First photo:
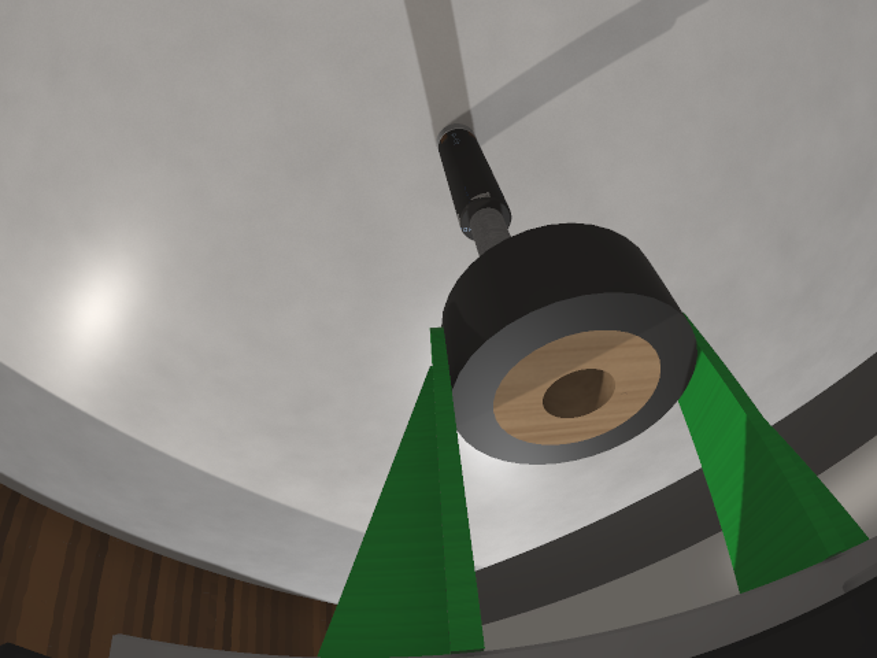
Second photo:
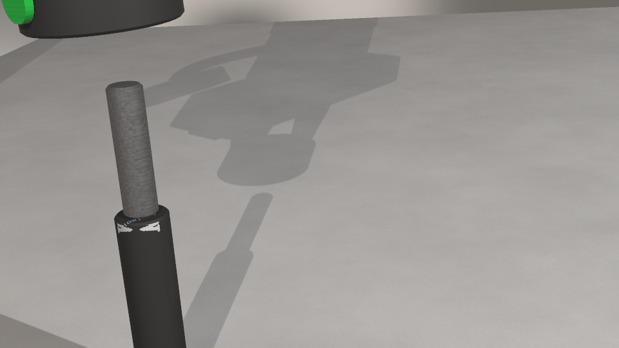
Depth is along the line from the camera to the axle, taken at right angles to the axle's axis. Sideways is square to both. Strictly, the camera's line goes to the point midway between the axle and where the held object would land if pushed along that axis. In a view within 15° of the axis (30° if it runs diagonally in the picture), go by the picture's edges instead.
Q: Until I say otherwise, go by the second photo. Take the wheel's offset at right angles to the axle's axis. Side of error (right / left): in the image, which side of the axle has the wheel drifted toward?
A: Left

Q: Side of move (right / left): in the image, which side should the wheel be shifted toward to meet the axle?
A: Right

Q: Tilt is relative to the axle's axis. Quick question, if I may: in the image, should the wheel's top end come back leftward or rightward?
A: It should come back 2° rightward.

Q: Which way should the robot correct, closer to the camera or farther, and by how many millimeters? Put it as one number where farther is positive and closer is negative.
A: -9.4 mm

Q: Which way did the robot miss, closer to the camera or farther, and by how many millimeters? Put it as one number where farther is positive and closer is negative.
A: +9.4 mm
